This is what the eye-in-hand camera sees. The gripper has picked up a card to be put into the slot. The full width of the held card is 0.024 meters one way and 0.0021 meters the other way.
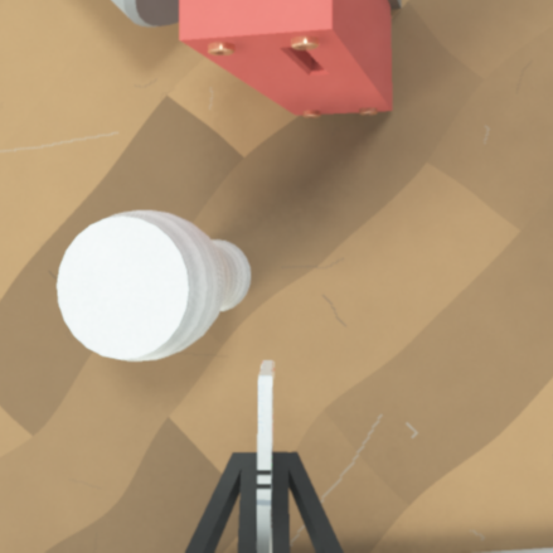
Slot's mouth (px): [306, 62]
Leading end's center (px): [266, 367]
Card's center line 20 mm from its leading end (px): [265, 487]
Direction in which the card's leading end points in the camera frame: [0.01, -1.00, 0.10]
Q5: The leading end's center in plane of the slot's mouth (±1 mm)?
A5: No
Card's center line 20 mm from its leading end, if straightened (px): [267, 485]
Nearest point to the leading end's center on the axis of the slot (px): [309, 359]
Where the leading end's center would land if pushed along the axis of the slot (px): [263, 51]
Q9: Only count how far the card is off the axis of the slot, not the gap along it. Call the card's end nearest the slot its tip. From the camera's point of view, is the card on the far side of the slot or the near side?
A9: The near side
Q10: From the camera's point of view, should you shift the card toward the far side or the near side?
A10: The far side
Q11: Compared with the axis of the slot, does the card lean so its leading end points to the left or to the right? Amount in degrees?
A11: 1° right
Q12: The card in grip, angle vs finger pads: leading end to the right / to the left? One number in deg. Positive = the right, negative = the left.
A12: 2
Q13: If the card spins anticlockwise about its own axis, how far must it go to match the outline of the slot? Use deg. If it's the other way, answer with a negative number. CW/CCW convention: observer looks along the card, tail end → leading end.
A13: 13
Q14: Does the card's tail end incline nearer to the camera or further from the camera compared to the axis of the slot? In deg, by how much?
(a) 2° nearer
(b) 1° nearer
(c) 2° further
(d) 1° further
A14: a
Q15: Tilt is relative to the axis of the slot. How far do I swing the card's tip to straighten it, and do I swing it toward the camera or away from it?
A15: 2°, toward the camera
